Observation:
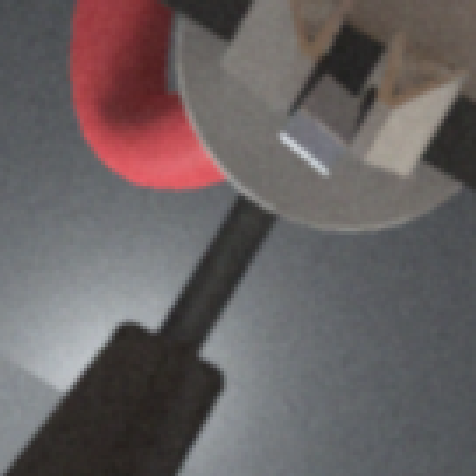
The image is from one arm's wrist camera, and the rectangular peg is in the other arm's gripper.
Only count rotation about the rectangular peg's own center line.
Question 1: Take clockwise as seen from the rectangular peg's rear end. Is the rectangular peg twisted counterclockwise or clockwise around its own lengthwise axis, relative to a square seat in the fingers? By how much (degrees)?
counterclockwise, 9°

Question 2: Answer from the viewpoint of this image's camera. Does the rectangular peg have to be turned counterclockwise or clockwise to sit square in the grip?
counterclockwise
